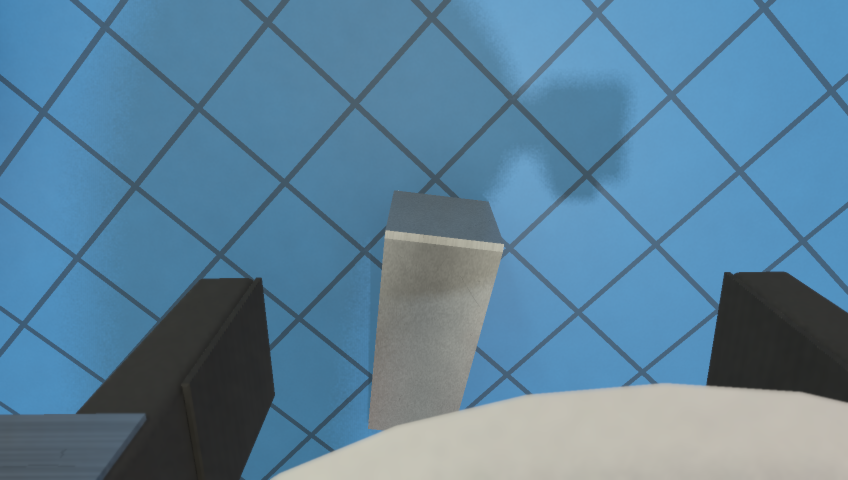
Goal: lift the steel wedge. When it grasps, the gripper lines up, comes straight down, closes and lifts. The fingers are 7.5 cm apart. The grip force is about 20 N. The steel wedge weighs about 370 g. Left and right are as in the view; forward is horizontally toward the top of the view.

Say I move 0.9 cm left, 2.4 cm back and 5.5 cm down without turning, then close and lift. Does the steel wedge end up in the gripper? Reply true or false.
true
